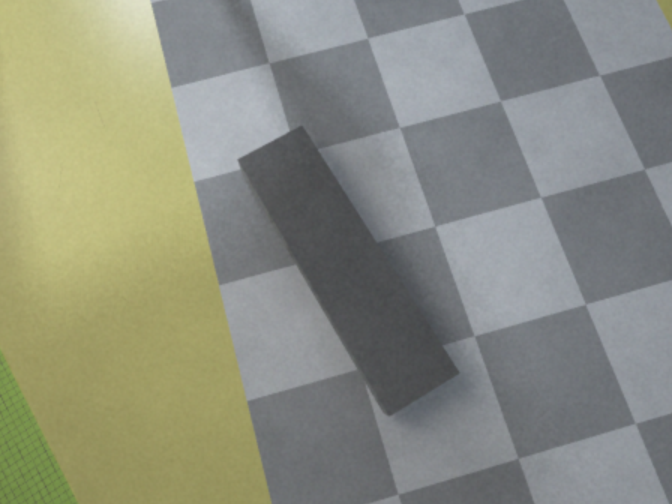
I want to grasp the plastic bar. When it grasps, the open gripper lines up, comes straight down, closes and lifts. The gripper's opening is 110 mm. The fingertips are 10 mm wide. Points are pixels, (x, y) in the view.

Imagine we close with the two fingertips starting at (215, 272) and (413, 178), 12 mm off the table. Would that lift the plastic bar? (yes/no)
yes
